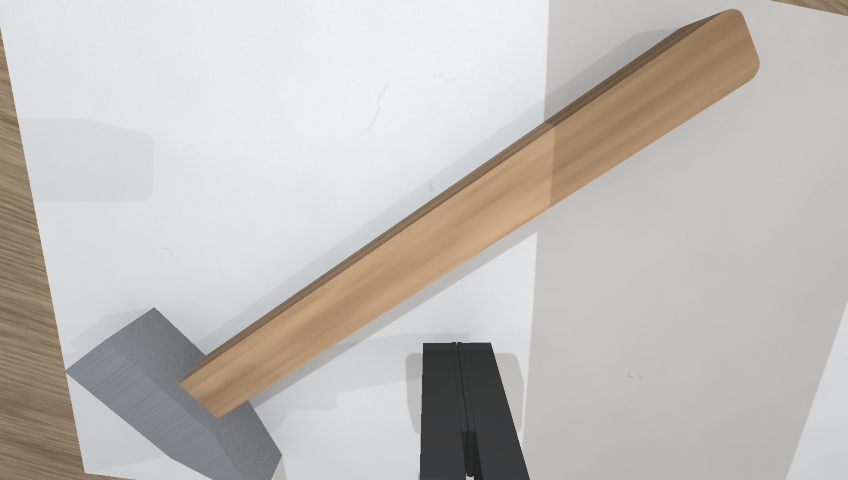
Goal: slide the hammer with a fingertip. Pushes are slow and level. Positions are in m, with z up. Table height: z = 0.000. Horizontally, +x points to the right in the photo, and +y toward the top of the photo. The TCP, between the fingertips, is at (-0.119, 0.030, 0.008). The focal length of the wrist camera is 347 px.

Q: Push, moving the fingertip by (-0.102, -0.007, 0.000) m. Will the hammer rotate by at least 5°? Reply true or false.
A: true
